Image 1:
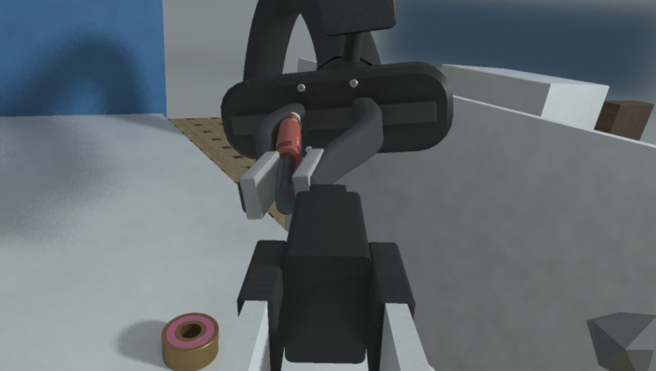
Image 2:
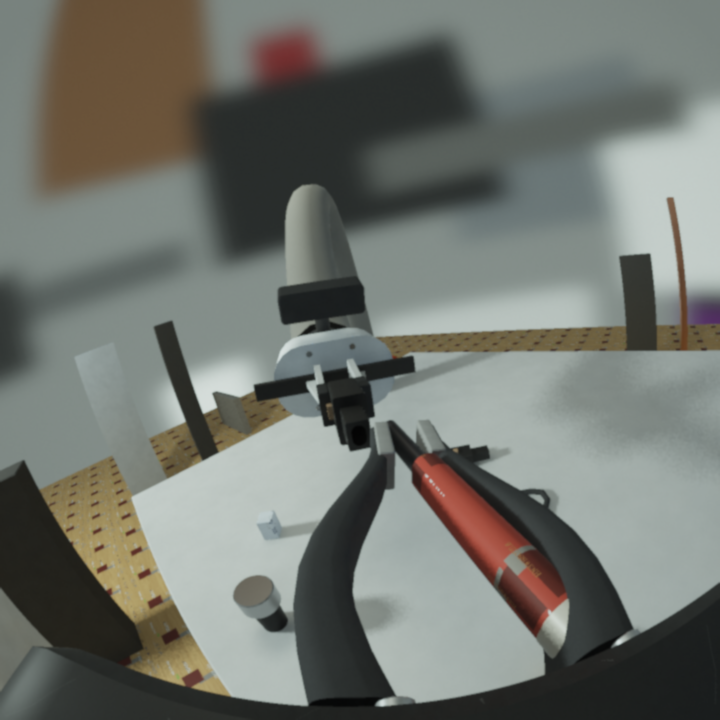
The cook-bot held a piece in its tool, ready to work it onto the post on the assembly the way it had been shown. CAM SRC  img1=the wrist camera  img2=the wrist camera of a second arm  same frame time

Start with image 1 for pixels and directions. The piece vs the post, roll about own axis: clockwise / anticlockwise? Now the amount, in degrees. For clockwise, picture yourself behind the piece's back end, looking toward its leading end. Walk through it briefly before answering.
Across its leading end, its midline runs from [310, 204] to [345, 205]
Matched to the post, that would run from [310, 206] to [345, 203]
So it's rolled about 7° clockwise
Answer: clockwise, 7°

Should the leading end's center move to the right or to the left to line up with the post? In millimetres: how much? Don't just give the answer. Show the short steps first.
Leading end at [328, 205], post at [285, 201]
Gap along the axis ≈ 3.1 mm
Pushed straight on, it lands at [327, 201]
Its miss has a component of 41.9 px to the right
Scale that way ≈ 2.9 px/mm
Offset = 41.9 / 2.9 = 14.4 mm
Answer: left, 14.4 mm

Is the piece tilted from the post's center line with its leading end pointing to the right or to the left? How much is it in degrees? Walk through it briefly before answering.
Leading end at [328, 205]
50 mm back along its center line: [326, 298]
If it were straight, that would be at [344, 297]
The difference has a component of 17.9 px to the left
At about 4.5 px/mm, that's 17.9 / 4.5 = 4.0 mm
Its back end leans asin(4.0 / 50) = 5° that way, so its leading end points to the right
Answer: right, 5°

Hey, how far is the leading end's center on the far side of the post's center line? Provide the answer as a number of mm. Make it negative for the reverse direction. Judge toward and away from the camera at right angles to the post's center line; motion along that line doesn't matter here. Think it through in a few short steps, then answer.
Image 1: leading end at [328, 205], post at [285, 201]
Image 2: leading end at [359, 435], post at [389, 430]
Let g be the gap along the axis, d the offset away from image 1's camera, and s the offset to the right in image 1
s ≈ 14.4 mm
In image 1 it looks 0.4 mm out along the axis: 0.4 g + 0.91 d - 0.12 s = 0.4
In image 2 it looks 7.5 mm out along the axis: 0.5 g - 0.73 d + 0.47 s = 7.5
Solving: g = 3.0 mm, d = 1.0 mm
Answer: 1.0

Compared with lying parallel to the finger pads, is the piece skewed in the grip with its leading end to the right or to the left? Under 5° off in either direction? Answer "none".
none

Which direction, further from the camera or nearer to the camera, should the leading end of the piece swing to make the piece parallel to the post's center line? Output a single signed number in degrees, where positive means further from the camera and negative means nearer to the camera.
0

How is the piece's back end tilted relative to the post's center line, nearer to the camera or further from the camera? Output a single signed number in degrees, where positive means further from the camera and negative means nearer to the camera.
0

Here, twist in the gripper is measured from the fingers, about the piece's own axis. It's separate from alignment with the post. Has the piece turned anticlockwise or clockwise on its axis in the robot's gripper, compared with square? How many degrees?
0°
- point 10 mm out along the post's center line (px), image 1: [284, 213]
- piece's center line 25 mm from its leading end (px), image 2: [351, 417]
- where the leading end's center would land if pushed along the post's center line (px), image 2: [360, 438]
